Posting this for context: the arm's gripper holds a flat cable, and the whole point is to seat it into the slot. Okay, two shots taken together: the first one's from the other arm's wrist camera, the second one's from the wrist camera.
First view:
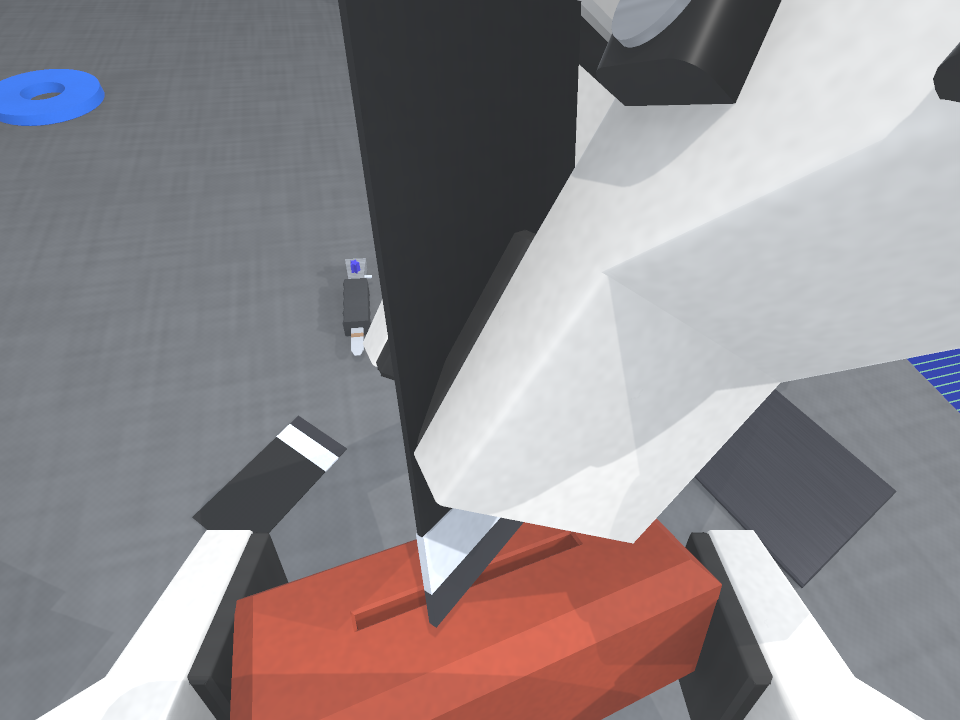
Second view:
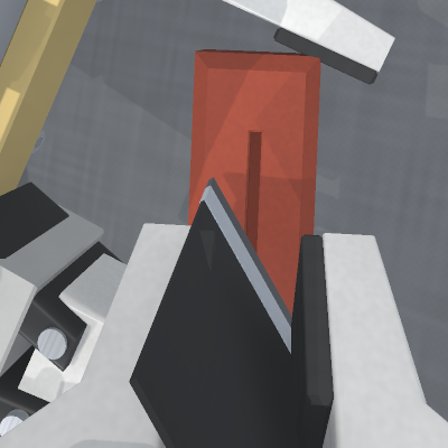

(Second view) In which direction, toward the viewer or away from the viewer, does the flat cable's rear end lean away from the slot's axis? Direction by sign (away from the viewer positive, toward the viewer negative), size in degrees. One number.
0
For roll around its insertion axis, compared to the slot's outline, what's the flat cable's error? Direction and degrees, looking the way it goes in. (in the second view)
Counterclockwise 32°
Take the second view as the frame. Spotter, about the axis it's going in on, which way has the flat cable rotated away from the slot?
Counterclockwise
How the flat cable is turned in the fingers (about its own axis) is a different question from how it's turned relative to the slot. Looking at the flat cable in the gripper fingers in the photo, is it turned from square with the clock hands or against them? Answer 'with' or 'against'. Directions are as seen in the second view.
against
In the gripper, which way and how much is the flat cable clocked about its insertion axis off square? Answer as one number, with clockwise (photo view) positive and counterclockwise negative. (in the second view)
-32°
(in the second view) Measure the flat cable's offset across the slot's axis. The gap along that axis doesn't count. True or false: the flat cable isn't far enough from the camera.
False
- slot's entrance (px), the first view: (473, 575)
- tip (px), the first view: (507, 536)
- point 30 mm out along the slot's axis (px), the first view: (449, 278)
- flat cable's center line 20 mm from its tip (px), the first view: (501, 350)
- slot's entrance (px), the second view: (252, 213)
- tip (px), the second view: (251, 250)
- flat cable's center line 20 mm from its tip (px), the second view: (246, 330)
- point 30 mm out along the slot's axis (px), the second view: (243, 327)
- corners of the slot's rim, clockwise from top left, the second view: (250, 132), (261, 132), (255, 294), (243, 294)
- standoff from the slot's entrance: 3.5 mm
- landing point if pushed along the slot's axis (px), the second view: (252, 240)
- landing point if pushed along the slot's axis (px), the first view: (508, 561)
